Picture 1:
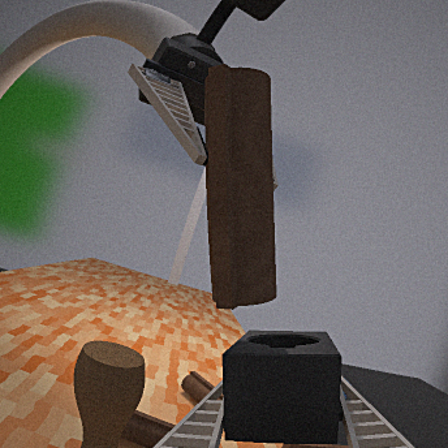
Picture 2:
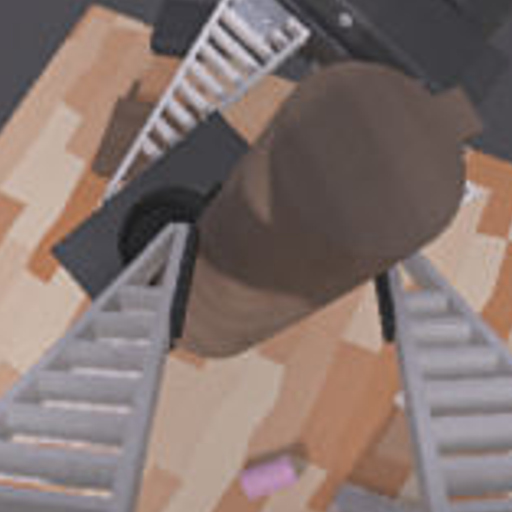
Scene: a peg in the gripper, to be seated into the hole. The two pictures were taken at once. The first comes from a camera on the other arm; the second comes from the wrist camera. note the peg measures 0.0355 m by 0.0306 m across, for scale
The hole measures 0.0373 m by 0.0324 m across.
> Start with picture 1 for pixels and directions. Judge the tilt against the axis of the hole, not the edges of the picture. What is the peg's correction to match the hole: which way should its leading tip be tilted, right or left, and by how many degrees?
Left, 3 degrees

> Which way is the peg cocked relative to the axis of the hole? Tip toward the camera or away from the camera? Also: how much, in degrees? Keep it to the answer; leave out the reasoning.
13° away

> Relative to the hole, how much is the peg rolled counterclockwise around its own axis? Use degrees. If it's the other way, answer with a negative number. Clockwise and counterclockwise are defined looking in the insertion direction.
-16

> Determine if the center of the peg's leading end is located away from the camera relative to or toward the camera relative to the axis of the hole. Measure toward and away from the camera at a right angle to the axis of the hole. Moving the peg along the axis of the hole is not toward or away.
Away

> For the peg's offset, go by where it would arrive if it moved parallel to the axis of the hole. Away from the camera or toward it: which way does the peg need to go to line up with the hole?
toward

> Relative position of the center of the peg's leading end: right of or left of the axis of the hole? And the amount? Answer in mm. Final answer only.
18.5 mm left

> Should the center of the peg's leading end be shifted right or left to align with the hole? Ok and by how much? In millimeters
18.5 mm right

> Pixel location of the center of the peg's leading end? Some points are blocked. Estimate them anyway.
(244, 296)

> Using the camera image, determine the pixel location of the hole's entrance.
(283, 339)

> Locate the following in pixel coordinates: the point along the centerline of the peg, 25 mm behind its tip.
(241, 244)

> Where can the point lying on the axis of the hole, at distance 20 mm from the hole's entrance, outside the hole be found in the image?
(284, 295)

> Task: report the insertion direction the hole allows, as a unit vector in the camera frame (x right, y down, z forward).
[-0.01, 1.00, -0.01]

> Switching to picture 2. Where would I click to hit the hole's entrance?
(178, 242)

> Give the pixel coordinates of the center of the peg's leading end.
(214, 300)

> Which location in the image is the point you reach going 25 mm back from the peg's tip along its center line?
(238, 279)

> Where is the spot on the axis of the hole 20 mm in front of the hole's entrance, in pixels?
(178, 232)

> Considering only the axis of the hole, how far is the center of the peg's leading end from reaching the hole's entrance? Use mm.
19.0 mm

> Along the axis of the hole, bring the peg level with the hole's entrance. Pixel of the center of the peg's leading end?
(211, 305)

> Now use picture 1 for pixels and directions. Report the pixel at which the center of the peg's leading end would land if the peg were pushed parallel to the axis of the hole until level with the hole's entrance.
(244, 336)
